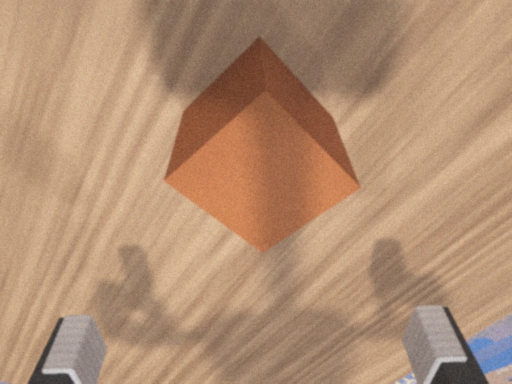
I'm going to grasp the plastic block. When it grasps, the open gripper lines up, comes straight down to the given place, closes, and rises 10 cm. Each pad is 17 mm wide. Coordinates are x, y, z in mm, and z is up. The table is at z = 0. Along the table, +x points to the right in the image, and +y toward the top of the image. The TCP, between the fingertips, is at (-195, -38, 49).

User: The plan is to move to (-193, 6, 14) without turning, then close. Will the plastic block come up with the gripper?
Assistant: Yes.

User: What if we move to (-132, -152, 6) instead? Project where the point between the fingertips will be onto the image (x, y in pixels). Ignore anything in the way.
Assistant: (360, 371)

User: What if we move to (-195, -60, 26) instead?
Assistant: (253, 307)

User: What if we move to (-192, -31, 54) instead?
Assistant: (266, 326)

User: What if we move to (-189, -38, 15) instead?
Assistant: (269, 249)

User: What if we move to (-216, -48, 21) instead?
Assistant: (199, 276)

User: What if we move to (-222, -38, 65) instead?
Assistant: (164, 377)
